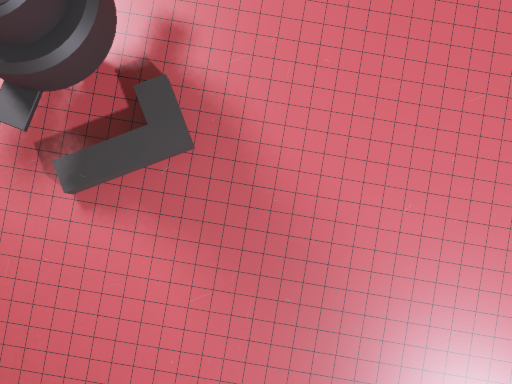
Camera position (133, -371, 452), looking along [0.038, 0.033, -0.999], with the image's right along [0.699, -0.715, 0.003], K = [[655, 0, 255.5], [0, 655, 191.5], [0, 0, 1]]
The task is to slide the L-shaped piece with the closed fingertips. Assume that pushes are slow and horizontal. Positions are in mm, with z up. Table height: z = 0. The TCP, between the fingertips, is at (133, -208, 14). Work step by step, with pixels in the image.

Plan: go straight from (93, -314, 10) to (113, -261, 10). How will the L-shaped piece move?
Center of mass: (133, 142)
Path: (151, 208) to (117, 133)
Looking along the push, its line passes 7 mm left of the center of mass.
Pushing on the left turns it clockwise.
Answer: It slides, and turns clockwise by about 35° (seen from above).
